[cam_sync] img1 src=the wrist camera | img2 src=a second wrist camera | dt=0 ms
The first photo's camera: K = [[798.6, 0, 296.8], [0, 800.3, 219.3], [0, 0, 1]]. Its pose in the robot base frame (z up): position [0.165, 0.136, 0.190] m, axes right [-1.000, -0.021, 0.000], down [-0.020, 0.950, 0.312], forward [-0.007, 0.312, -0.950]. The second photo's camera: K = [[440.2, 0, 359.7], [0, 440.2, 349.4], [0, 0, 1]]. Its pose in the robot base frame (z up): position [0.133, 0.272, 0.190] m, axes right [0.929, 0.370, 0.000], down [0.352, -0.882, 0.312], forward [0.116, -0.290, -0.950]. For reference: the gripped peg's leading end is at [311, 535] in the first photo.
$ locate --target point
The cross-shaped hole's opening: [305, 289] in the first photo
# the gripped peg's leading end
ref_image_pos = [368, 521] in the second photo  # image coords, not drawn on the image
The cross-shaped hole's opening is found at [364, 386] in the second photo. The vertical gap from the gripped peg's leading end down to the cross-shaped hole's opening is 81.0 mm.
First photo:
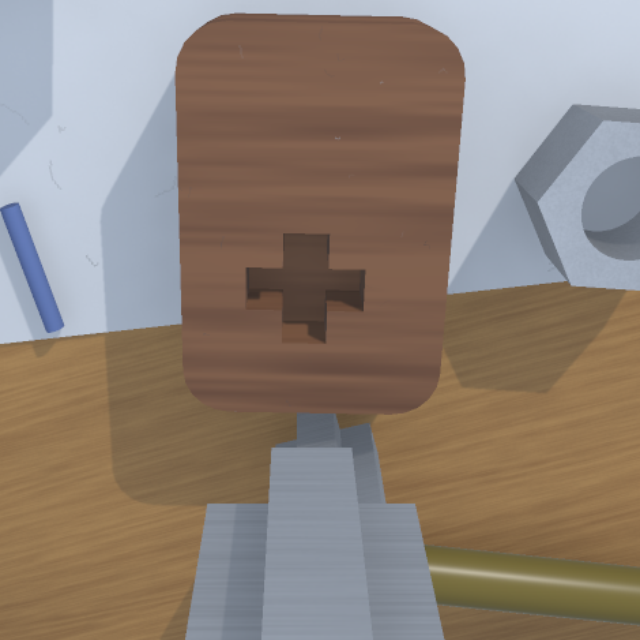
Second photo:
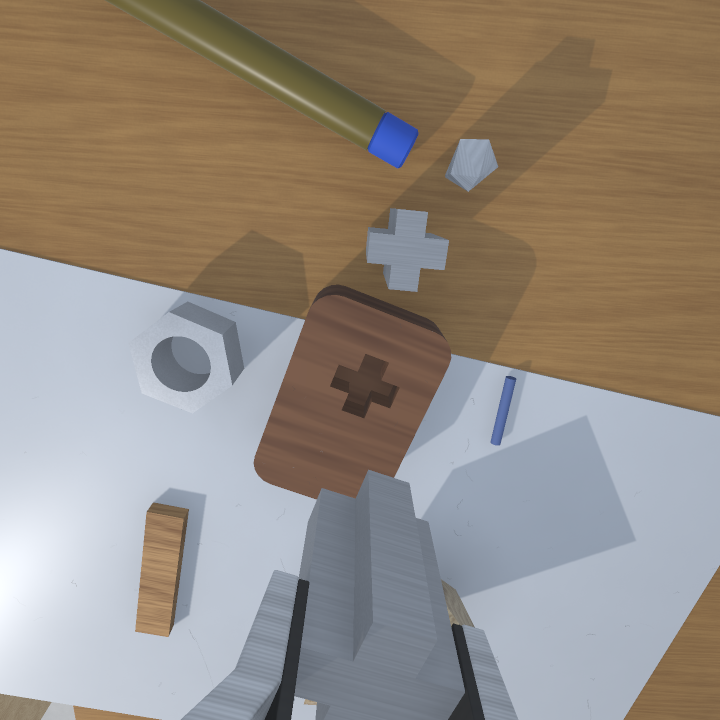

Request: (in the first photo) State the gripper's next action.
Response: It's lined up and straight, so slide it straight in.
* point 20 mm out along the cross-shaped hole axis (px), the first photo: [306, 328]
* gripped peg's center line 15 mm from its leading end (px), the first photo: [313, 627]
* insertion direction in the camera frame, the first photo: [0.00, -0.31, 0.95]
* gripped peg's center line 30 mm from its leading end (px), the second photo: [371, 641]
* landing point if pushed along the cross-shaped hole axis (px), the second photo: [364, 387]
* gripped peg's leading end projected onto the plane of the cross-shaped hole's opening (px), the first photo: [305, 289]
